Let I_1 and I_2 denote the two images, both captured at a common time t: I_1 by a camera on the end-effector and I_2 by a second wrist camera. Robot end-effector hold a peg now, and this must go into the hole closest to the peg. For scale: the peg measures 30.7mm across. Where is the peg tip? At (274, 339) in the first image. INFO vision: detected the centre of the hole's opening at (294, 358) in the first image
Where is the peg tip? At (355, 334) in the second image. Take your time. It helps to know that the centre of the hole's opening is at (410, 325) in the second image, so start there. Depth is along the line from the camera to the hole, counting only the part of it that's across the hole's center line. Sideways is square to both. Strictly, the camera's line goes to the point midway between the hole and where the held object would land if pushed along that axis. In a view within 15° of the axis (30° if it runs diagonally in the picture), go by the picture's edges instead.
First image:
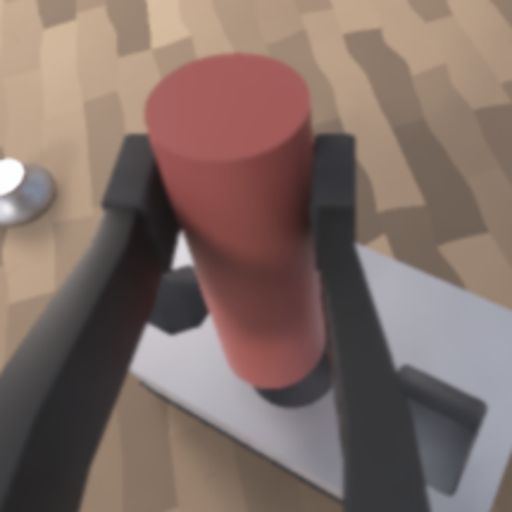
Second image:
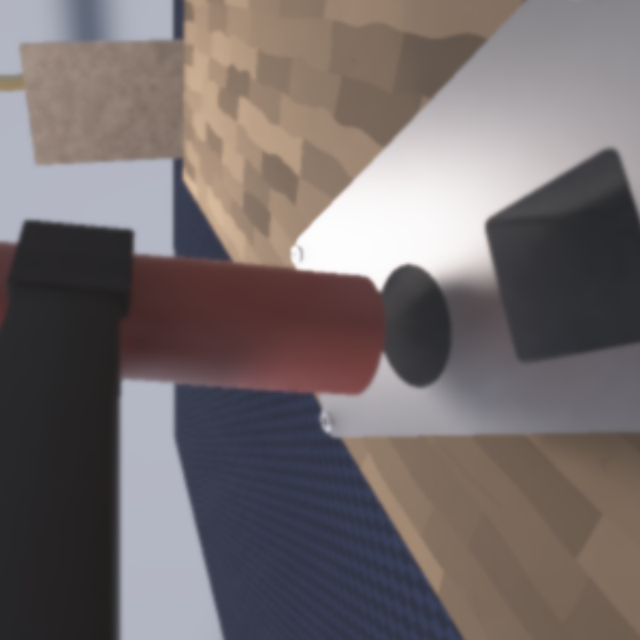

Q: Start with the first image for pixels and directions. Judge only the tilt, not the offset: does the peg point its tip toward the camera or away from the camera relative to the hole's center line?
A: toward
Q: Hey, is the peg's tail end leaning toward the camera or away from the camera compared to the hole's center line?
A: away
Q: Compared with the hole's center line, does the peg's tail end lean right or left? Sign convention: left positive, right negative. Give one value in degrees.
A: -8
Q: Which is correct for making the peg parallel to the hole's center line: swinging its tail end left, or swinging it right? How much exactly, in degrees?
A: left, 8 degrees
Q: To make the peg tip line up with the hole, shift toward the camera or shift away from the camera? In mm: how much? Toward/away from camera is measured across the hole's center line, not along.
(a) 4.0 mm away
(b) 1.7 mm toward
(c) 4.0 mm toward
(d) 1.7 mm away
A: c
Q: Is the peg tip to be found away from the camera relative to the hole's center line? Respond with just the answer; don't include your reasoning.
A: yes
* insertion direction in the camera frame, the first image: [0.08, 0.53, 0.85]
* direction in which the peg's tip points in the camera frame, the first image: [0.00, 0.66, 0.75]
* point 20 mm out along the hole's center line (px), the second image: (333, 333)
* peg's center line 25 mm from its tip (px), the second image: (258, 326)
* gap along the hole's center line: 12.1 mm
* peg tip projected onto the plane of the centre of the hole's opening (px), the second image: (399, 330)
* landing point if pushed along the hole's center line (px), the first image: (281, 351)
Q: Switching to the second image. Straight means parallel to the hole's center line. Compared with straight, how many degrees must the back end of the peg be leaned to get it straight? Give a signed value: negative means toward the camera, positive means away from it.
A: -2°
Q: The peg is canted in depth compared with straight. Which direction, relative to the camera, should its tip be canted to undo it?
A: Away from the camera
